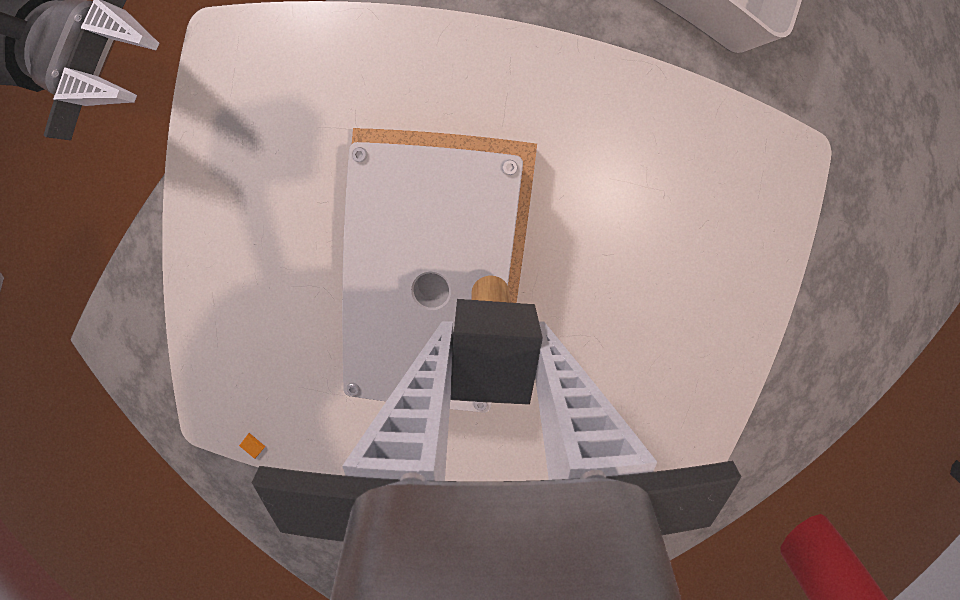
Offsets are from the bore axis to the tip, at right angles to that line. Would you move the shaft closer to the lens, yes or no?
No

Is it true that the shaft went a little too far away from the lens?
No

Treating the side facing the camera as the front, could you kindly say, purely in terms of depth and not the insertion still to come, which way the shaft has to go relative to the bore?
Toward the back

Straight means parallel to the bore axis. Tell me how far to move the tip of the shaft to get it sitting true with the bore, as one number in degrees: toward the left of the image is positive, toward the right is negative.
-2°

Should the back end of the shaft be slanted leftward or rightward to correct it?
It should be slanted leftward.

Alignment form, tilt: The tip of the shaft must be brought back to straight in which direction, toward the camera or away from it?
The tip must be brought back 10° away from the camera.

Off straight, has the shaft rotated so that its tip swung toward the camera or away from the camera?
Toward the camera

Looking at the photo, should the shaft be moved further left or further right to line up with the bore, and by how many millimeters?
Further left, 25.6 mm

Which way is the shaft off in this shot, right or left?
It's off to the right.

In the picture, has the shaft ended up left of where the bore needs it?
No
